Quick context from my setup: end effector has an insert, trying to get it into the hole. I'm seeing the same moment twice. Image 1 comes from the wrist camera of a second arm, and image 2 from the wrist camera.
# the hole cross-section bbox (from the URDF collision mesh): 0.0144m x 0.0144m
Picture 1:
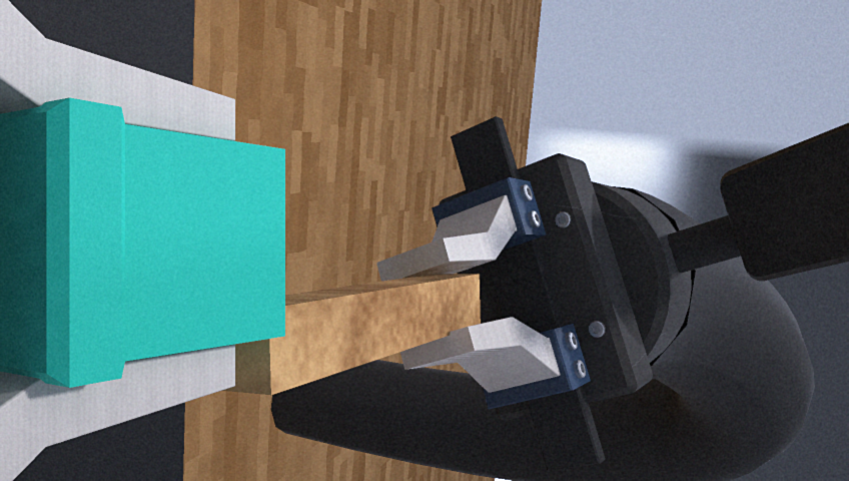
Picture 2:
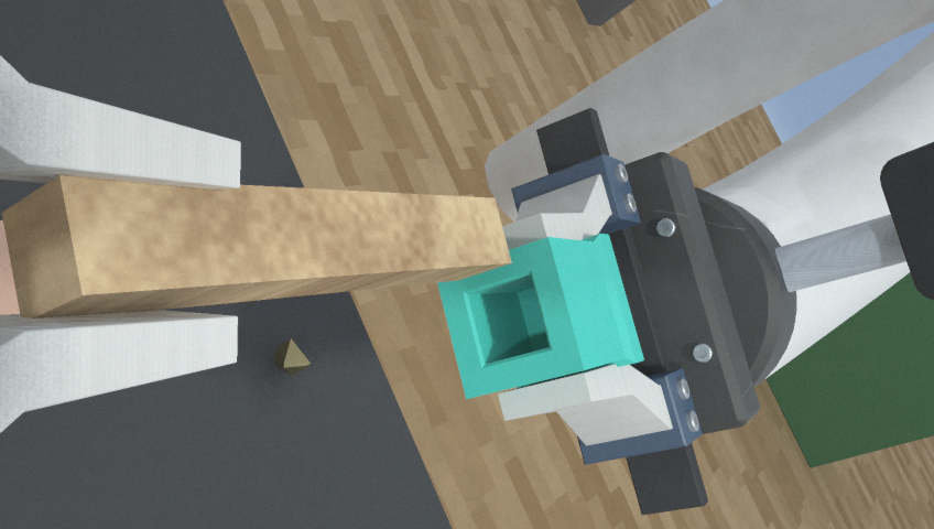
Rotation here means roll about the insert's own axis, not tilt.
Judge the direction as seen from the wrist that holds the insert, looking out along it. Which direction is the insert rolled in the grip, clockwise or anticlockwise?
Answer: Anticlockwise

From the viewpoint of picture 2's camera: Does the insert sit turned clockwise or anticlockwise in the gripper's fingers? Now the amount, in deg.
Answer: Anticlockwise, 17°

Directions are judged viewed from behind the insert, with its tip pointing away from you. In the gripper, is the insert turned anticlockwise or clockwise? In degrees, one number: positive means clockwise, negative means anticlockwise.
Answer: -17
